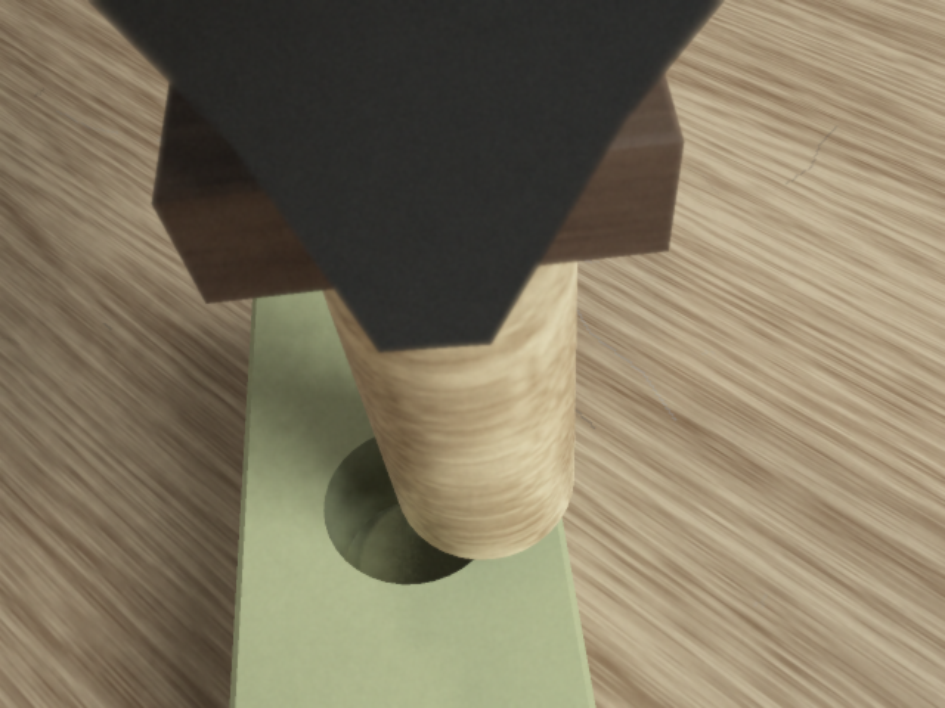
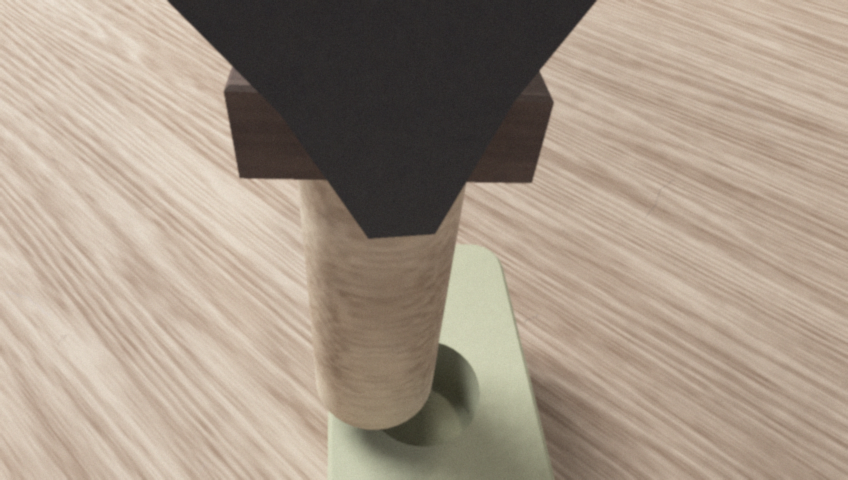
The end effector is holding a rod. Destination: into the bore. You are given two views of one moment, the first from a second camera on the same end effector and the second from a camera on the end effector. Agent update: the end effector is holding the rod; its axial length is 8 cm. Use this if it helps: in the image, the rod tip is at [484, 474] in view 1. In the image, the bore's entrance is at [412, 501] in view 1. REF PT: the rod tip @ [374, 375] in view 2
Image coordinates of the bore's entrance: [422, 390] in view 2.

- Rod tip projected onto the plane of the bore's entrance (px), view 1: [484, 499]
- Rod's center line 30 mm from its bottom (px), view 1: [465, 362]
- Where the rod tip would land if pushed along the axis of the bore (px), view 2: [376, 390]
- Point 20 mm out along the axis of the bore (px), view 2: [424, 345]
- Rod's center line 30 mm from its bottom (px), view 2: [378, 286]
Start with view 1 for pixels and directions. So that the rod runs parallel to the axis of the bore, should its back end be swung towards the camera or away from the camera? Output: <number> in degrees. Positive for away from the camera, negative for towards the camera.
5
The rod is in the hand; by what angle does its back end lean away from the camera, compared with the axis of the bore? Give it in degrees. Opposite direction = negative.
-5
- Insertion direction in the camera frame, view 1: [0.02, 0.61, 0.79]
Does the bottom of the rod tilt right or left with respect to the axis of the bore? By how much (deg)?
Right, 4 degrees
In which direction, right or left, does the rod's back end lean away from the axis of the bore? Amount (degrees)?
Left, 4 degrees
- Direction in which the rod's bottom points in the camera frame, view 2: [-0.08, 0.72, 0.69]
